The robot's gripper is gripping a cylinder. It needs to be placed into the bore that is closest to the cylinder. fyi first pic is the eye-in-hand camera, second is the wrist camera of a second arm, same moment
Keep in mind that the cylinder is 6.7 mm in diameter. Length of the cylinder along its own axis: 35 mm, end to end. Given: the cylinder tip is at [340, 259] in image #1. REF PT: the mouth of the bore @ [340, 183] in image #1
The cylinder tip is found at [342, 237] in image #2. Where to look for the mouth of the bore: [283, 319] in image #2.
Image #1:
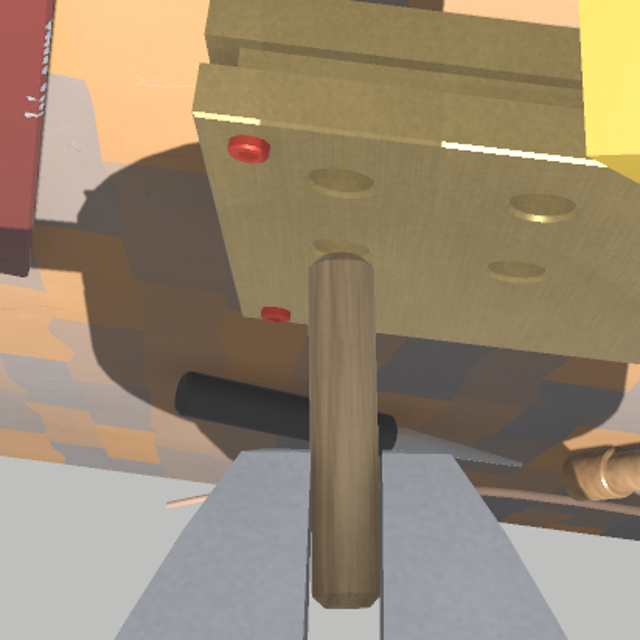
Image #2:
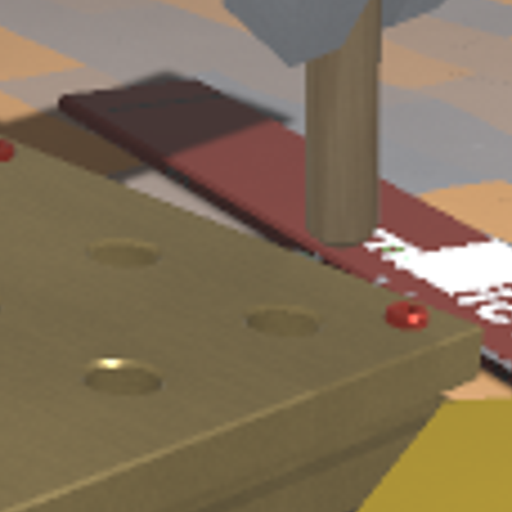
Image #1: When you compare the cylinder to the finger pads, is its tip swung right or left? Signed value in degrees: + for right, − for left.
-2
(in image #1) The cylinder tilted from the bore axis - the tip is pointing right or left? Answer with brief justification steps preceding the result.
Tip at [340, 259]
30 mm back along its center line: [346, 553]
If it were straight, that would be at [302, 551]
The difference has a component of 43.3 px right
At about 10.35 px/mm, that's 43.3 / 10.35 = 4.2 mm
Its back end leans asin(4.2 / 30) = 8° that way, so its tip points left
Final answer: Left
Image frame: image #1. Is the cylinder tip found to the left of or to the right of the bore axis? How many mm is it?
1.0 mm right
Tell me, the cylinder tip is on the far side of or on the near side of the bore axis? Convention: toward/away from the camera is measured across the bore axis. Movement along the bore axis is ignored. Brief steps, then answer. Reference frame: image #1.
Image #1: tip at [340, 259], bore at [340, 183]
Image #2: tip at [342, 237], bore at [283, 319]
Let g be the gap along the axis, d the offset away from image #1's camera, and s the offset to the right in image #1
s ≈ 1.0 mm
In image #1 it looks 7.5 mm out along the axis: 0.93 g + 0.37 d = 7.5
In image #2 it looks 4.7 mm across the axis (right is positive): -0.74 d - 0.67 s = 4.7
Solving: g = 11.0 mm, d = -7.3 mm
Final answer: Near side
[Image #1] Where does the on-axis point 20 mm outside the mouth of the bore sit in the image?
[317, 359]
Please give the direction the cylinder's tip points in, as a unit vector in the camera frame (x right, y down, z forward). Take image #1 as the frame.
[-0.03, -0.97, 0.23]
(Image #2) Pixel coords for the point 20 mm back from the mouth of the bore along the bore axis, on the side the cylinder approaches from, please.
[302, 123]
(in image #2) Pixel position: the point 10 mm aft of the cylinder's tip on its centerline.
[342, 139]
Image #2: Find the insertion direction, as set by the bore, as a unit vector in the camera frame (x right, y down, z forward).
[-0.06, 0.89, 0.46]
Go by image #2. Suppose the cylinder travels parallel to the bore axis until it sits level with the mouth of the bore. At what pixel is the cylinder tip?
[330, 346]
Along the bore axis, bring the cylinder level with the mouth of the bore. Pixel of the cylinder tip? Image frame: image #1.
[353, 158]
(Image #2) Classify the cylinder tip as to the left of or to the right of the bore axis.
Right
